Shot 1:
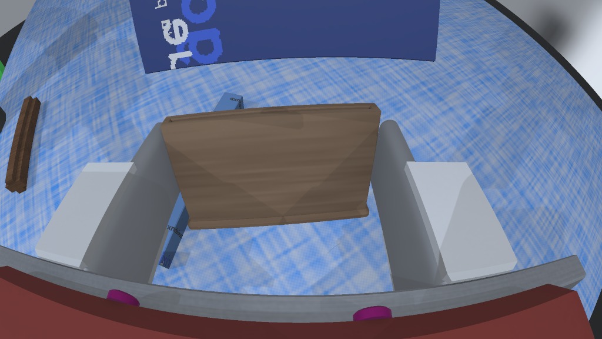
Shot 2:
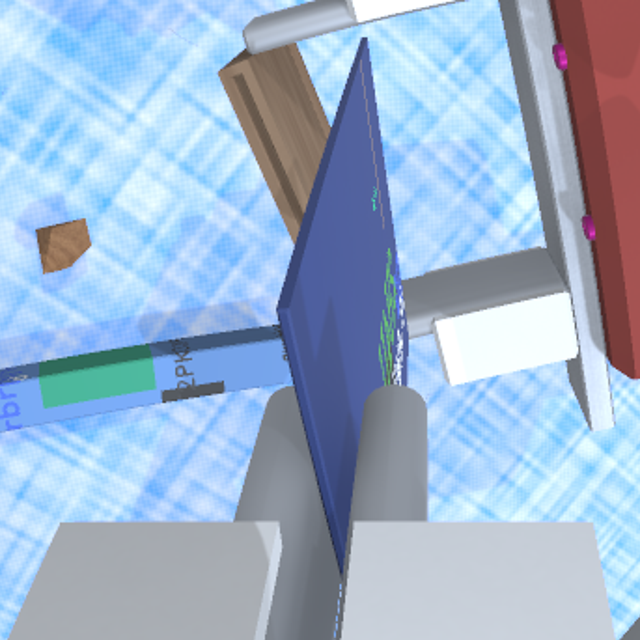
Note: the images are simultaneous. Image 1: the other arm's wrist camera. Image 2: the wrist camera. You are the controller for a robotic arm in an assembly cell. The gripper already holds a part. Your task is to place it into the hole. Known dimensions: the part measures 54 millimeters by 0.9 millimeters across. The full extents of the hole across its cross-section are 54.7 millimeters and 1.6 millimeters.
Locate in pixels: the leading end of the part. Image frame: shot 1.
(275, 58)
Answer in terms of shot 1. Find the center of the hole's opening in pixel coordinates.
(269, 111)
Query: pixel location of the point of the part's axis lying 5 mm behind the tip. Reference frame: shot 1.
(273, 30)
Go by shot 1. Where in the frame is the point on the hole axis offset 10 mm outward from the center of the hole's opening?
(267, 74)
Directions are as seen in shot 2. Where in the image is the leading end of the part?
(386, 196)
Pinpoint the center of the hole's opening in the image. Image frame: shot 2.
(294, 207)
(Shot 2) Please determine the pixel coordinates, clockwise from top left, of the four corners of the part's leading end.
(362, 46), (368, 45), (407, 329), (402, 329)
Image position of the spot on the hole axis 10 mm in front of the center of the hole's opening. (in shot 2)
(286, 226)
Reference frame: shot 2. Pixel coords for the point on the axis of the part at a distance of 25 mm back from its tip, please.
(379, 263)
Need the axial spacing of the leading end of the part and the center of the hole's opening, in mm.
18.8
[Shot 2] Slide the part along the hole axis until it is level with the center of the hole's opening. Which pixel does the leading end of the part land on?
(392, 163)
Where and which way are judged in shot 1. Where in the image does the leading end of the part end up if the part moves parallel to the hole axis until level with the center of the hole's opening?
(280, 151)
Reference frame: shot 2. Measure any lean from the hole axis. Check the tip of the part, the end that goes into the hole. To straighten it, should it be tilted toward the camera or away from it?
Away from it
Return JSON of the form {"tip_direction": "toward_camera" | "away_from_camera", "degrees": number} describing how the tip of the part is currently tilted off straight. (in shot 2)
{"tip_direction": "toward_camera", "degrees": 3}
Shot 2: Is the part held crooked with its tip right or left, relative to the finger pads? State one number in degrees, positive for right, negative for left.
-1
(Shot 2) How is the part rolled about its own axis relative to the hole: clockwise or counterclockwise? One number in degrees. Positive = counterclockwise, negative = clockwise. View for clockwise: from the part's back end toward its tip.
-13
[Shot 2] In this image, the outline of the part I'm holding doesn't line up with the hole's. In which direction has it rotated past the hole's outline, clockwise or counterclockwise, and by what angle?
Clockwise, 13°.
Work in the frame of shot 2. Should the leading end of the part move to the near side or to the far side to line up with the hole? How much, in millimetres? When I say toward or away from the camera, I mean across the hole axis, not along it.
13.8 mm to the far side
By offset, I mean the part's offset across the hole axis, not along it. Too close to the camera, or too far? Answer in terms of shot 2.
Too close.
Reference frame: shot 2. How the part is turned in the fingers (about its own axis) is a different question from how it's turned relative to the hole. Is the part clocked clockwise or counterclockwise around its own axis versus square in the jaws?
Counterclockwise
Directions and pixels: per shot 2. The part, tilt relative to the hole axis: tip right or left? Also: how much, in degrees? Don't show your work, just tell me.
2 degrees left
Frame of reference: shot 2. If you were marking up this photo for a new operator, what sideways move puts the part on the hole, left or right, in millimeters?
Left, 14.7 mm
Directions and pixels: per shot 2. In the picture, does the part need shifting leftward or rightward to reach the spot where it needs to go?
It needs shifting leftward.
